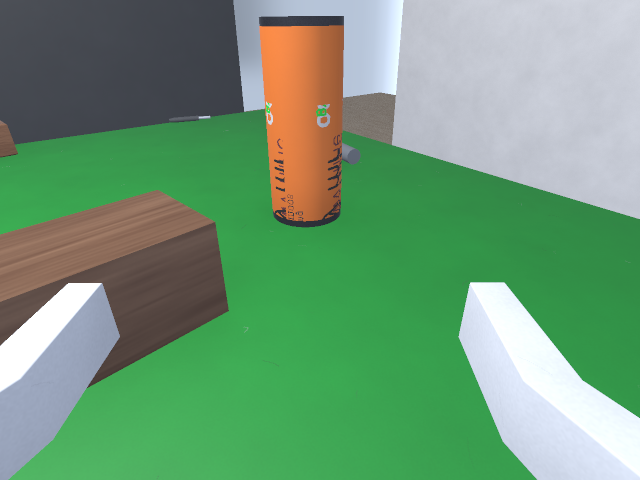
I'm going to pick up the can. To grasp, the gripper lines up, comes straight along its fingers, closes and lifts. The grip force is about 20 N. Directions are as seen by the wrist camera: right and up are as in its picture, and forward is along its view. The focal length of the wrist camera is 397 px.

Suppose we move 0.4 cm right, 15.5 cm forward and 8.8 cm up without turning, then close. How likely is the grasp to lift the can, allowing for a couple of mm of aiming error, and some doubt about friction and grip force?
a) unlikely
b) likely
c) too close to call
a
